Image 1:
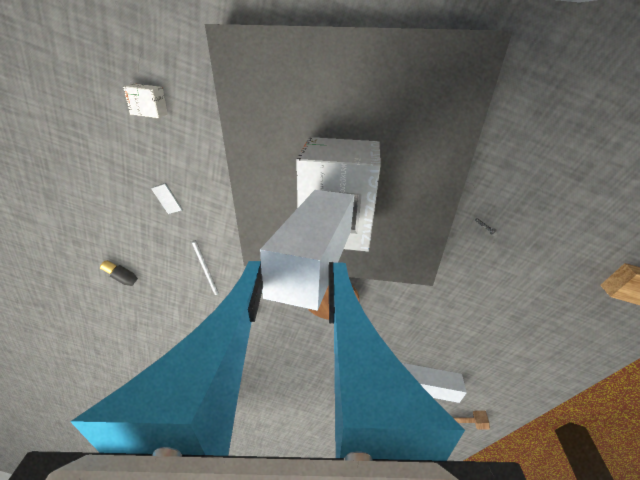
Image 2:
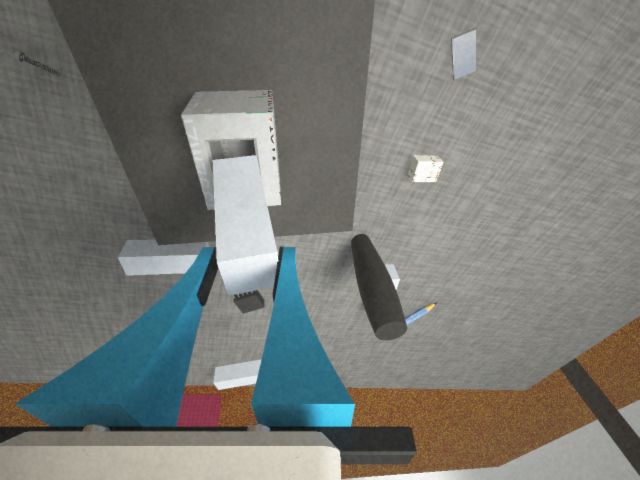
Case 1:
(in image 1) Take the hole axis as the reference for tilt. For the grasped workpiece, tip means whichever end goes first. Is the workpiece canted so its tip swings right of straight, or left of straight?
Right
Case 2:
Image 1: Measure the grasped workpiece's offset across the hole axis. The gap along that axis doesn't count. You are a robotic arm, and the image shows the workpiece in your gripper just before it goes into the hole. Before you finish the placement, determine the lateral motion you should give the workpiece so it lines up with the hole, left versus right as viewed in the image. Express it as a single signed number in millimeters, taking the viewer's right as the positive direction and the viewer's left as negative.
+2 mm
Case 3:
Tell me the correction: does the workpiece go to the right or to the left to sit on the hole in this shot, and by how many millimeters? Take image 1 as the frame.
To the right, 2 millimeters
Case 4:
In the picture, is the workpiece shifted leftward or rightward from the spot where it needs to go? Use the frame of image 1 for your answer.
It's shifted leftward.
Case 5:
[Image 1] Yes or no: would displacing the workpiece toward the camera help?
No
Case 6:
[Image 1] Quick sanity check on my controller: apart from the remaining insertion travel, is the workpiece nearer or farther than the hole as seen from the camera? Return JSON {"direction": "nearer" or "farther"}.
{"direction": "nearer"}
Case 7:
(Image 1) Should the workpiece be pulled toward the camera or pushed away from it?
pushed
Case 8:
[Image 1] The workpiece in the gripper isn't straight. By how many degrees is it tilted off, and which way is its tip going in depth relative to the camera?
6°, tip away from the camera
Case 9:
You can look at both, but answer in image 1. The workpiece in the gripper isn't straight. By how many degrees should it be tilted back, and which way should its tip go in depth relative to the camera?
6°, tip toward the camera
